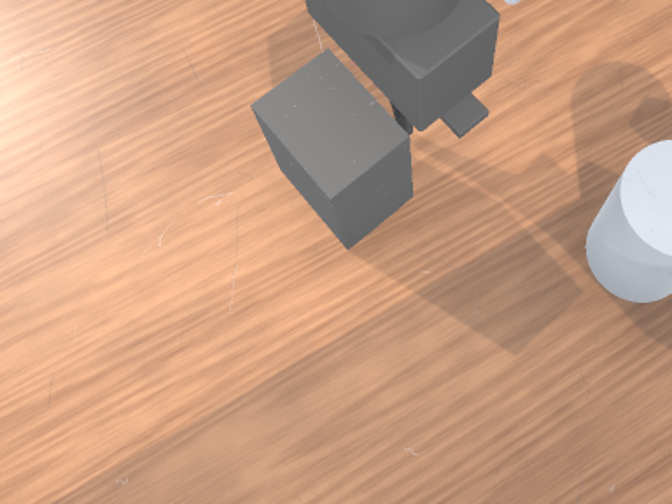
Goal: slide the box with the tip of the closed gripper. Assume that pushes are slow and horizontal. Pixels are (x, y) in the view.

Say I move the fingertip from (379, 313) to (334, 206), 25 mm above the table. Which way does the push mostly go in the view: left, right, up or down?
up

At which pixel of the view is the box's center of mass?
(338, 154)

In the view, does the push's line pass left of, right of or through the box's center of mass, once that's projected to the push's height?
Left of it

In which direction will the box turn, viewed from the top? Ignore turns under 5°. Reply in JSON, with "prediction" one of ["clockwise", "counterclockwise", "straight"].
{"prediction": "clockwise"}
